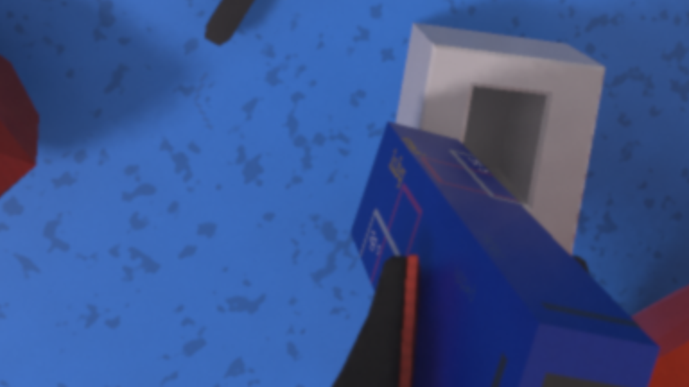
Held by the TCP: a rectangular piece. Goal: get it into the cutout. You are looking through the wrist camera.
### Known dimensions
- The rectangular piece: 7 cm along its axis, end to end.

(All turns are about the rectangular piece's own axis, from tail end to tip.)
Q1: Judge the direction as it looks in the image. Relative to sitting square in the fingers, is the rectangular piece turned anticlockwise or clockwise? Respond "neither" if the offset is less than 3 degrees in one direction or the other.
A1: clockwise
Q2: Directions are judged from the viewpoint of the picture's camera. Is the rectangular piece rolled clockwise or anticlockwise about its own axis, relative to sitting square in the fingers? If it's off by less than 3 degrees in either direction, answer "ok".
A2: clockwise
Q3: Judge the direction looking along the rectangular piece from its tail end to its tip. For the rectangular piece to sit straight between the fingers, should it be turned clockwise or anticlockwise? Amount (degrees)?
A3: anticlockwise, 19.2 degrees
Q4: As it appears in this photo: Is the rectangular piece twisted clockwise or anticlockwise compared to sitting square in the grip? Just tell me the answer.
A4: clockwise
